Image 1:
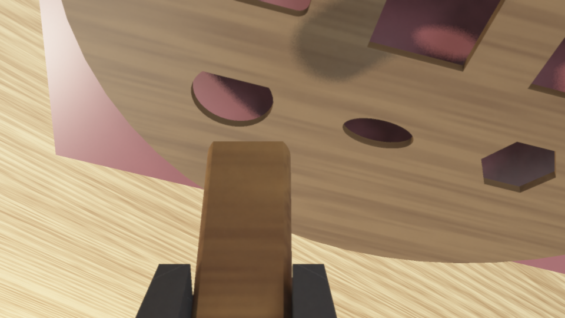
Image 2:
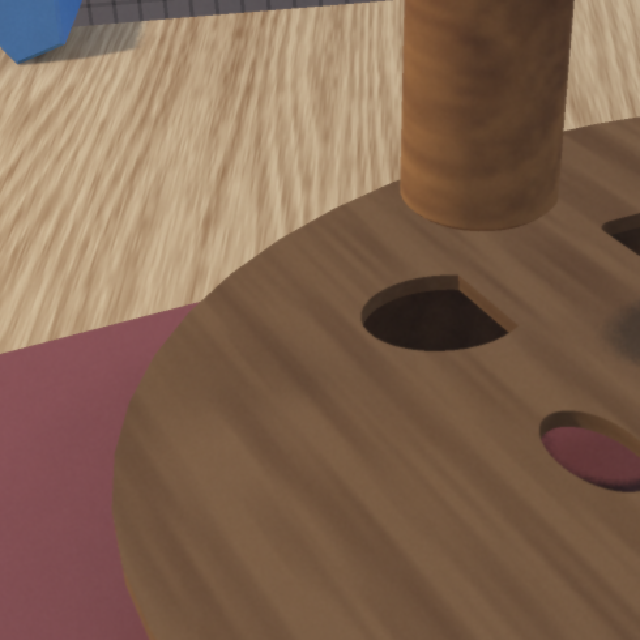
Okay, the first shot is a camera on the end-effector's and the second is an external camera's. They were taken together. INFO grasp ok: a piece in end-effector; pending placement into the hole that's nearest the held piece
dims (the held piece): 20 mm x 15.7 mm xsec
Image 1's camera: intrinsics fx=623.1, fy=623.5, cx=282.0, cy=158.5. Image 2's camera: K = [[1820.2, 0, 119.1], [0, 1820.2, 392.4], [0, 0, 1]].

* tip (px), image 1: (249, 155)
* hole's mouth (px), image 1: (232, 97)
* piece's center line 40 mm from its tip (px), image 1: (242, 306)
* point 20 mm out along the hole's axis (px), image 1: (217, 154)
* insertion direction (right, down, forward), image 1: [0.13, -0.75, 0.65]
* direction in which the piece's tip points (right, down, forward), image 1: [0.00, -0.76, 0.65]
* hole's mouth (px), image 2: (442, 311)
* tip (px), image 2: (479, 193)
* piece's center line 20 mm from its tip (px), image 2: (487, 49)
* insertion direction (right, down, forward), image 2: [0.13, 0.86, 0.49]
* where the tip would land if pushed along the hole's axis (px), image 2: (484, 330)
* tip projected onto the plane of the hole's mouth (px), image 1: (261, 98)
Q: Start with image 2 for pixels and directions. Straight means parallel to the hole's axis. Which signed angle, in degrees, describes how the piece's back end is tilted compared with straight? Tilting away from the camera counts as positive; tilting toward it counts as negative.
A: -6°
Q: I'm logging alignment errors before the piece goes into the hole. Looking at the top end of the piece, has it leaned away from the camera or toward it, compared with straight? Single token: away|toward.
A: toward
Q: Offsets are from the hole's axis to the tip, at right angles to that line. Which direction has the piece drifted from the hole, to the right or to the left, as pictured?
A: It has drifted to the right.
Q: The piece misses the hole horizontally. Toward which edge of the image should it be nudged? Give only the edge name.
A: left
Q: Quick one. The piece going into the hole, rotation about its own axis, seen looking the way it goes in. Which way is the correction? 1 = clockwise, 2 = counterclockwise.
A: 1
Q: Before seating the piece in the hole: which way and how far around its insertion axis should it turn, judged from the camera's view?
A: clockwise 12°
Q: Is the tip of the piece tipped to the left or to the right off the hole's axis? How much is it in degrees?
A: left, 4°
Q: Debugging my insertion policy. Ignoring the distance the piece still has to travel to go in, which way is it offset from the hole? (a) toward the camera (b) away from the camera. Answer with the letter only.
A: a
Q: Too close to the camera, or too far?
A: Too close.
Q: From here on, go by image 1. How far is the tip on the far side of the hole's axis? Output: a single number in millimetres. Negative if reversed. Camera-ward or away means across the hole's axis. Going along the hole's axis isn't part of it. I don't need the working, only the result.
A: -2.3
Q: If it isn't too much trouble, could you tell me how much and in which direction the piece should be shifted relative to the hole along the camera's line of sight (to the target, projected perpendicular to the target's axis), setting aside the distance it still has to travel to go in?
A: 2.3 mm away from the camera
